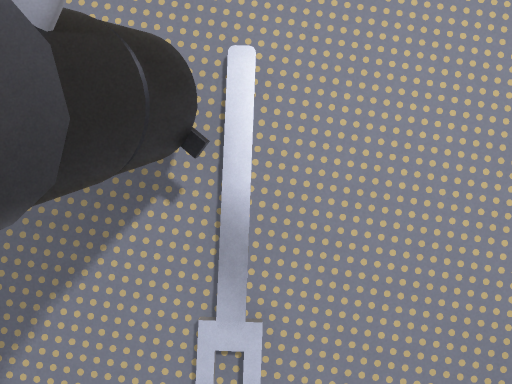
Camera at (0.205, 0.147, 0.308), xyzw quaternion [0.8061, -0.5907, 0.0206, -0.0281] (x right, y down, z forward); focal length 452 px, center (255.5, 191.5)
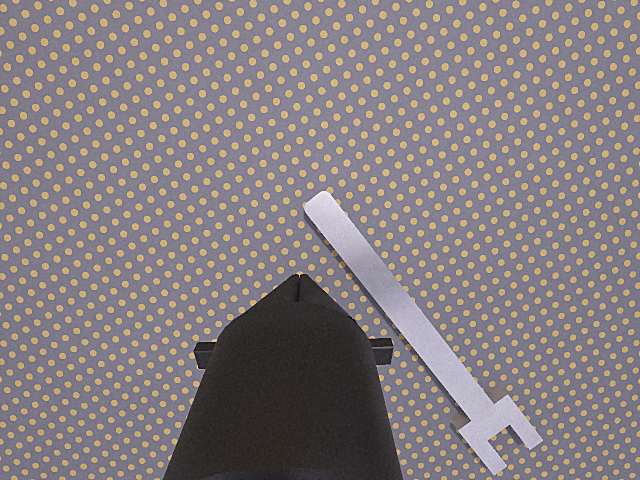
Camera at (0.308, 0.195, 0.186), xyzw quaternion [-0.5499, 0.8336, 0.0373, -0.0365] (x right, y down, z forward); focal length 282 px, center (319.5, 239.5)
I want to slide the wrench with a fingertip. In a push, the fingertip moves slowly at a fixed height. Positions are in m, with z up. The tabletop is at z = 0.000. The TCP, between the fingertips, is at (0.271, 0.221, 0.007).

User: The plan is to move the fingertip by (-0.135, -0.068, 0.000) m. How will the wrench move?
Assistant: It slides along with almost no turn.
